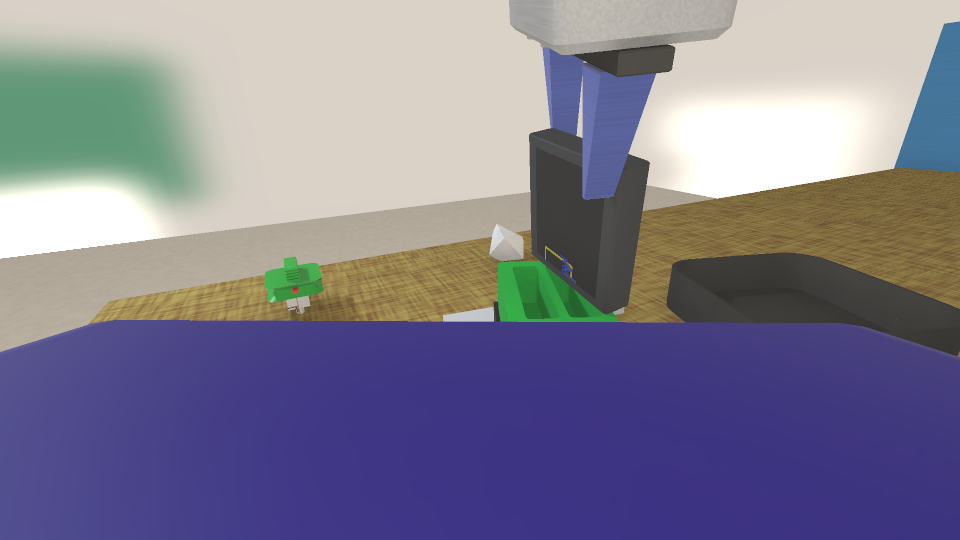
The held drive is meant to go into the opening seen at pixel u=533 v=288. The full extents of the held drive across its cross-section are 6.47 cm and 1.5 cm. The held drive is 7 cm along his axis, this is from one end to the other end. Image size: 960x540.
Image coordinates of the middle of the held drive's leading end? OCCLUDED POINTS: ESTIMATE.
(574, 276)

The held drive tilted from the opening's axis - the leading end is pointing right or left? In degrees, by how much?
right, 1 deg

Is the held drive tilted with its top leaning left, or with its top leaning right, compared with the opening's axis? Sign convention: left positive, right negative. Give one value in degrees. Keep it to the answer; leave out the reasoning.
+1

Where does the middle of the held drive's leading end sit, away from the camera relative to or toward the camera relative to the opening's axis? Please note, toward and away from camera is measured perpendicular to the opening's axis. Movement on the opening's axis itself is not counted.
away

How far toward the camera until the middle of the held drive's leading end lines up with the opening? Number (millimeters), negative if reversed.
+4.4

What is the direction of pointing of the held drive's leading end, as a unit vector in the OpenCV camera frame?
[0.09, 0.83, 0.55]

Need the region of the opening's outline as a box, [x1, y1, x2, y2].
[512, 265, 560, 319]

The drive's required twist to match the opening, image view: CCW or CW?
CW

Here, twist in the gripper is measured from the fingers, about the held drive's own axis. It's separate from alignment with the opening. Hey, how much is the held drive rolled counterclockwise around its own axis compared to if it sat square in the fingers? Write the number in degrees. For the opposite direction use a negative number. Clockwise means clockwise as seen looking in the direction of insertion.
+24

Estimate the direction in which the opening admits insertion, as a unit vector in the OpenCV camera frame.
[0.03, 0.93, 0.36]

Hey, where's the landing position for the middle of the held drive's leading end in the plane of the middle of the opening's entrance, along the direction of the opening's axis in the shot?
(574, 287)

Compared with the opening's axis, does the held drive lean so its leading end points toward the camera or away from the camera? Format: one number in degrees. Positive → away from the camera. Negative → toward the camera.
+13

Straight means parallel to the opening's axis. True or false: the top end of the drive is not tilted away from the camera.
True
